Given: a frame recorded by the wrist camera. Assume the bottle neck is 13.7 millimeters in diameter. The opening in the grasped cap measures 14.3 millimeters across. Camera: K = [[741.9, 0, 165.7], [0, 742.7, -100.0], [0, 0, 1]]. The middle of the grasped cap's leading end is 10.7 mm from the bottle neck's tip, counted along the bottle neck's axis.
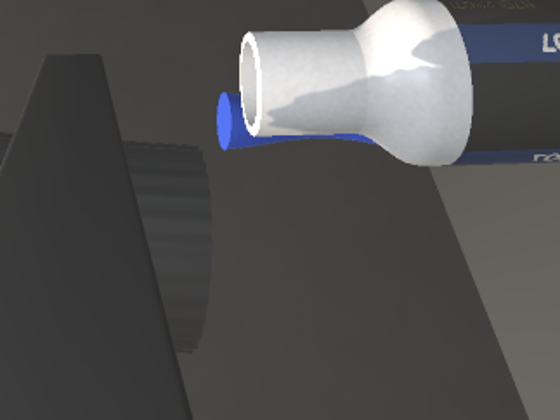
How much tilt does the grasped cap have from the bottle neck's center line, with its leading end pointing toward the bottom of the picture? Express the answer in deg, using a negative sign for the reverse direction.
5
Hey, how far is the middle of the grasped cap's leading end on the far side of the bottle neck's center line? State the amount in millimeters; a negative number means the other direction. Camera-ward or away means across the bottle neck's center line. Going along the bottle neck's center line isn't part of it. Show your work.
Leading end at (190, 243), bottle neck at (248, 83)
Gap along the axis ≈ 10.7 mm
Pushed straight on, it lands at (290, 239)
Its miss has a component of 30.5 px to the near side
Scale that way ≈ 1.76 px/mm
Offset = 30.5 / 1.76 = 17.3 mm
Answer: -17.3
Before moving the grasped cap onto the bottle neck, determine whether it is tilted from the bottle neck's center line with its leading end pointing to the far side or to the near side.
far side
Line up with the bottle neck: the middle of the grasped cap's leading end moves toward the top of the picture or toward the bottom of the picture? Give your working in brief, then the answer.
Leading end at (190, 243), bottle neck at (248, 83)
Gap along the axis ≈ 10.7 mm
Pushed straight on, it lands at (290, 239)
Its miss has a component of 155.4 px toward the bottom of the picture
Scale that way ≈ 8.78 px/mm
Offset = 155.4 / 8.78 = 17.7 mm
Answer: up
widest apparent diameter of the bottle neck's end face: 104 px
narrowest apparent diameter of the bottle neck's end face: 20 px
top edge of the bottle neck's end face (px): (245, 32)
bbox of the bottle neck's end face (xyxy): [239, 32, 259, 136]
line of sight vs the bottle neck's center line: 79°
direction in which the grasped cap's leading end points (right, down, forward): [0.98, 0.11, 0.14]
